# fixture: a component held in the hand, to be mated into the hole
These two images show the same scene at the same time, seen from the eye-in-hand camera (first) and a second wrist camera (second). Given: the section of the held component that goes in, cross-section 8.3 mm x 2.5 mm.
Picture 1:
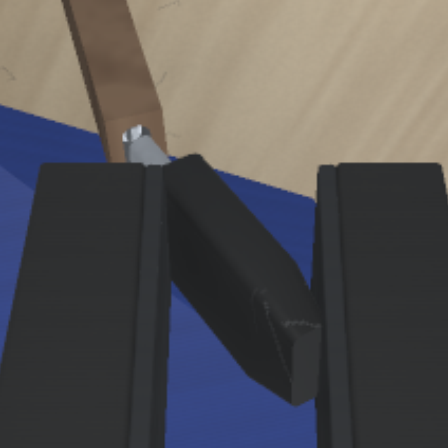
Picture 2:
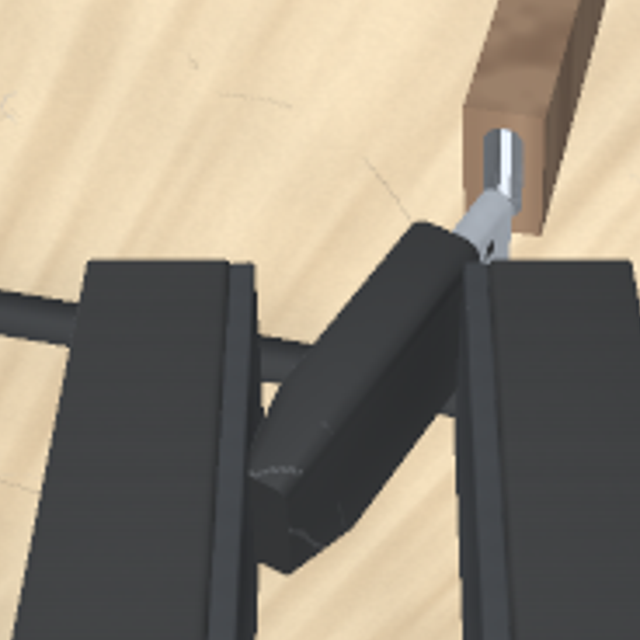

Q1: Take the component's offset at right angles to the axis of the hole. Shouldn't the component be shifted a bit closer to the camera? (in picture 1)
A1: No
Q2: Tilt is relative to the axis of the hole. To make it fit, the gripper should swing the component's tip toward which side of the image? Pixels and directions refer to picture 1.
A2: Right
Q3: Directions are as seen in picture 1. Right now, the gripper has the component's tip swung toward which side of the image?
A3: Left
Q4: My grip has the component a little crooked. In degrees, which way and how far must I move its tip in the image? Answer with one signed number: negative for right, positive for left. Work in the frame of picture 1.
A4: -17°
